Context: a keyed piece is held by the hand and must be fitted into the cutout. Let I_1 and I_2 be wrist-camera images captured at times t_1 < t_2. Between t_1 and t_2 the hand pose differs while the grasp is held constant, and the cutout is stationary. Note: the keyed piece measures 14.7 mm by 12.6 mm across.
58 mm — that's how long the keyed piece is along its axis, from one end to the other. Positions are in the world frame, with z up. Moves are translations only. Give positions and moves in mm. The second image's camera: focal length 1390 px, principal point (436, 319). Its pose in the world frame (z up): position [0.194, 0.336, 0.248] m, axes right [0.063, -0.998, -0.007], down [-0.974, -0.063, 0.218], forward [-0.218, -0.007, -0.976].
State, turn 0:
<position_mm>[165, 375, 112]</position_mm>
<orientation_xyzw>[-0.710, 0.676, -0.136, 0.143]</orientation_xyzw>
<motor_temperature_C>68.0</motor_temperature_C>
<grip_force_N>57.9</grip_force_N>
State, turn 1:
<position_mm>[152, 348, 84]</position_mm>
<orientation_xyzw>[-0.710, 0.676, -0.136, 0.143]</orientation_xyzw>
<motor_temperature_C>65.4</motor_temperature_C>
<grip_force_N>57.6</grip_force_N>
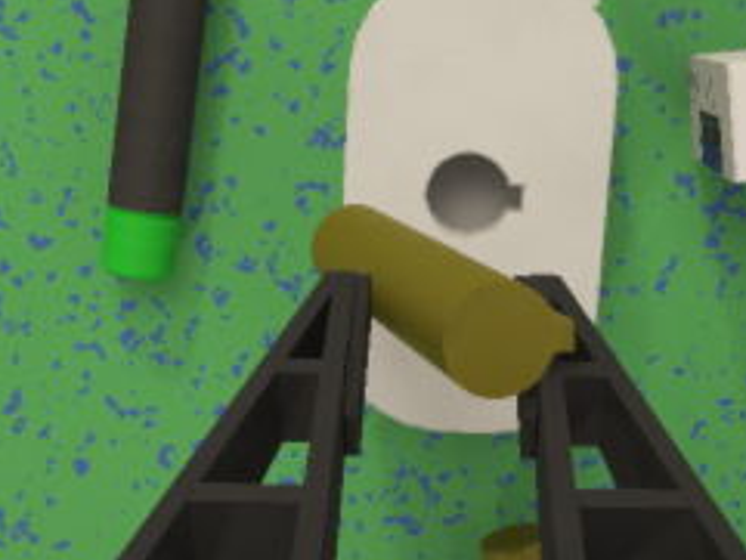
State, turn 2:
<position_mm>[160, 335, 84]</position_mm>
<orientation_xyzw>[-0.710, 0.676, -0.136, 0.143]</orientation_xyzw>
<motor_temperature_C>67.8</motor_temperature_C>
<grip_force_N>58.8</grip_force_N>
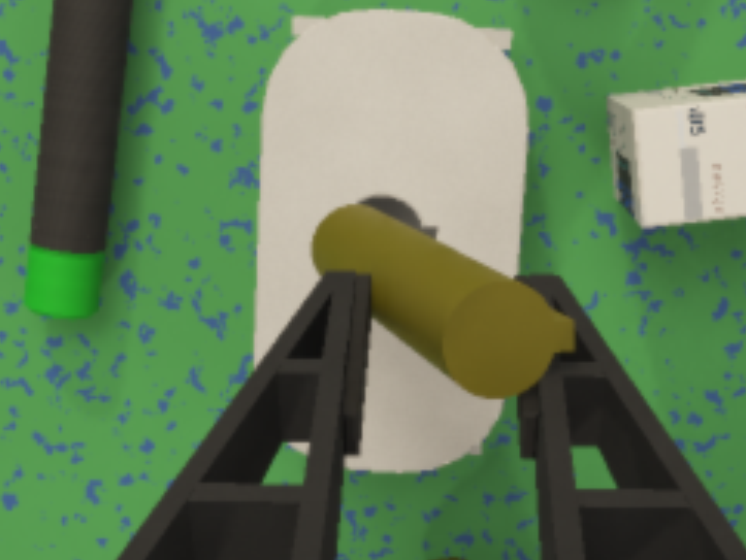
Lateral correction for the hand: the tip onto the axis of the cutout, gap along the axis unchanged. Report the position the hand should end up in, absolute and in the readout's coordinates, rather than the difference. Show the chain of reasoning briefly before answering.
Now at [160, 335, 84]
Move by [-3, -3, 0]
x: 160 - 3 = 157
y: 335 - 3 = 332
z: 84 + 0 = 84
Answer: [157, 332, 84]
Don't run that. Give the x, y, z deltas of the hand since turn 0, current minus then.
[-5, -40, -28]
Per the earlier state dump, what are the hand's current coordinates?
[160, 335, 84]
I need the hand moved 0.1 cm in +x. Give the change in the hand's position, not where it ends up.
[1, 0, 0]
